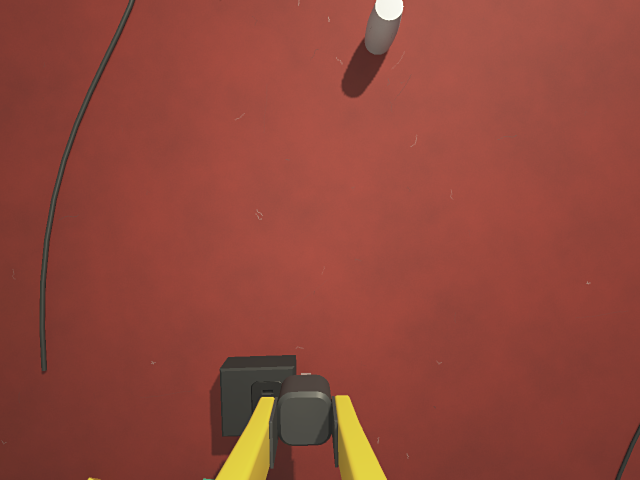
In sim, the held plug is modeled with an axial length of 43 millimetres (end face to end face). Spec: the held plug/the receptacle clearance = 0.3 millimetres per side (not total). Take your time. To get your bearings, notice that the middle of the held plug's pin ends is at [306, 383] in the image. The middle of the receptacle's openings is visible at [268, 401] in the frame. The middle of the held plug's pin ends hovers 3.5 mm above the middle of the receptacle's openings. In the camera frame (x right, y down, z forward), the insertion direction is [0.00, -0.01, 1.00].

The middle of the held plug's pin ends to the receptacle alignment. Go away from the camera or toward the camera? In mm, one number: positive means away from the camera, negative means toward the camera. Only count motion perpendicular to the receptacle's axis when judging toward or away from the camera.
17.0
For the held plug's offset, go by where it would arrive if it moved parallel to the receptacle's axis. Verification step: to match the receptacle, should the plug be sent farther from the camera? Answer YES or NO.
YES
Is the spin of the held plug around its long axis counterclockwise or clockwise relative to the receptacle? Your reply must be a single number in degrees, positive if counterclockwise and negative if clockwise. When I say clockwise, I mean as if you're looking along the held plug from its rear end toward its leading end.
-1
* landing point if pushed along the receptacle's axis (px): [306, 381]
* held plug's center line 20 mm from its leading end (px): [305, 399]
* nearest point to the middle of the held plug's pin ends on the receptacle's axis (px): [267, 404]
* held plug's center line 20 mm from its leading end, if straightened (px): [305, 399]
